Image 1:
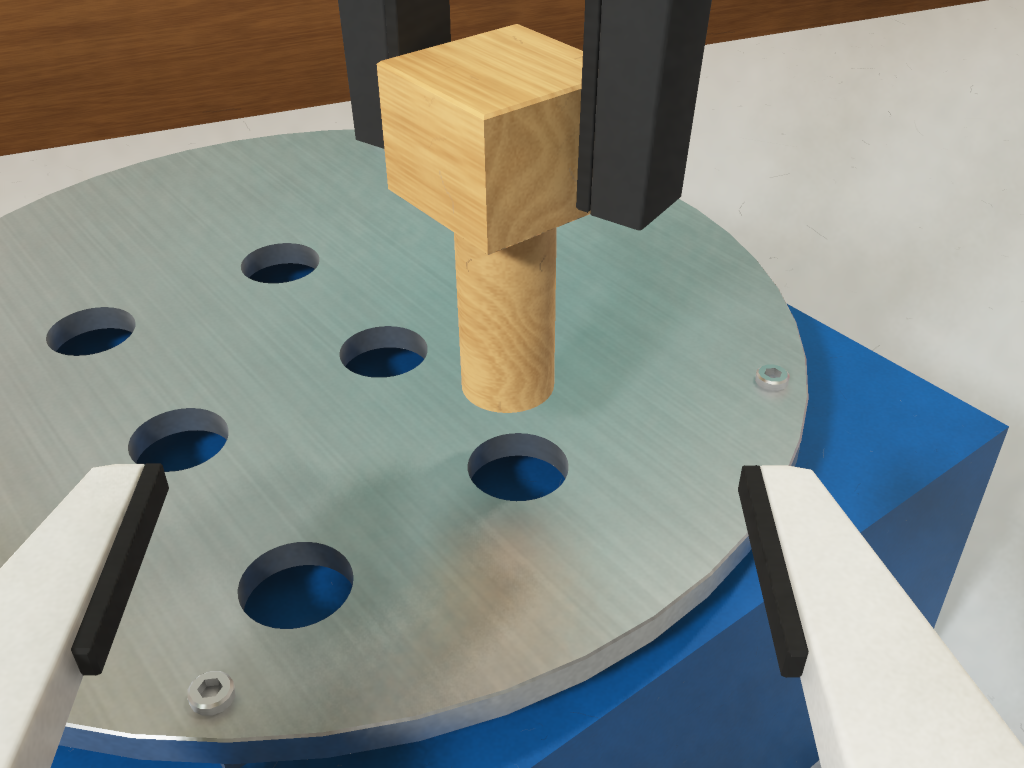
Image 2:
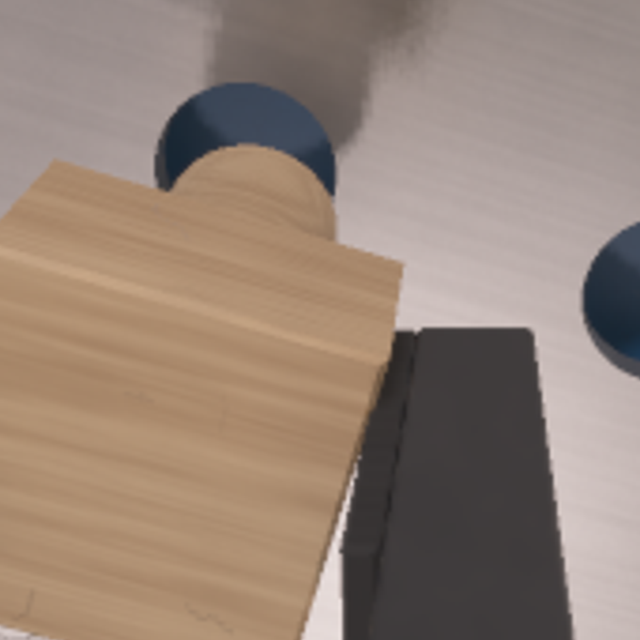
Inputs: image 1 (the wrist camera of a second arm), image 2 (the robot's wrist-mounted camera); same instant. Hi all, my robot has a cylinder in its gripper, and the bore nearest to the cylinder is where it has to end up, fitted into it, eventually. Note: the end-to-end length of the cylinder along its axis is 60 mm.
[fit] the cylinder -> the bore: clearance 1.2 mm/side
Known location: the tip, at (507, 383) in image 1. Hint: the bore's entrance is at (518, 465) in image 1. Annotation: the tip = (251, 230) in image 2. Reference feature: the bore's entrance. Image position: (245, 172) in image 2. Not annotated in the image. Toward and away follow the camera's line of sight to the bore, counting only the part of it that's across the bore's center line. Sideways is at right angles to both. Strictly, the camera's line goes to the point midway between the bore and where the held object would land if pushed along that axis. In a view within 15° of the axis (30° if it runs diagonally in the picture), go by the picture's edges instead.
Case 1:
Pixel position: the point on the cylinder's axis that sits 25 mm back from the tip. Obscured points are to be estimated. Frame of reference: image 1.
(505, 266)
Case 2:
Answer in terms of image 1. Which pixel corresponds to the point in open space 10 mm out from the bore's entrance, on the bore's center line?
(517, 425)
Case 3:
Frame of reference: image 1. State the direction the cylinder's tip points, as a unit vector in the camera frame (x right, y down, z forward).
[0.01, 0.79, 0.61]
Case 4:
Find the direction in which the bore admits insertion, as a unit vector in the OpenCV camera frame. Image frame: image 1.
[0.00, 0.79, 0.61]
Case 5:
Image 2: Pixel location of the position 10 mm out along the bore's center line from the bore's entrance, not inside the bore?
(232, 197)
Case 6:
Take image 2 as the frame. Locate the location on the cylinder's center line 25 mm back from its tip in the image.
(213, 314)
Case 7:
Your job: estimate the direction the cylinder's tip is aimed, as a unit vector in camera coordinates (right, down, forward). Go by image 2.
[-0.02, -0.36, 0.93]
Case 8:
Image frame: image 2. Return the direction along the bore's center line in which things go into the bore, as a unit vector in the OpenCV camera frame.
[-0.01, -0.36, 0.93]
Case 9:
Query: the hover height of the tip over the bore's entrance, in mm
18.0
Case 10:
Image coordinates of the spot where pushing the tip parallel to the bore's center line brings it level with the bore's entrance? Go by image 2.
(273, 181)
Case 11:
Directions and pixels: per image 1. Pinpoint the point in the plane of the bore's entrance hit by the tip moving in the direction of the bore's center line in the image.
(508, 457)
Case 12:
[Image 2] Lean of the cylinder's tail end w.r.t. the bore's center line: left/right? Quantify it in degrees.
0.4 degrees right
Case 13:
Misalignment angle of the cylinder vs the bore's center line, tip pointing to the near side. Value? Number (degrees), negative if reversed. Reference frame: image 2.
-0.3
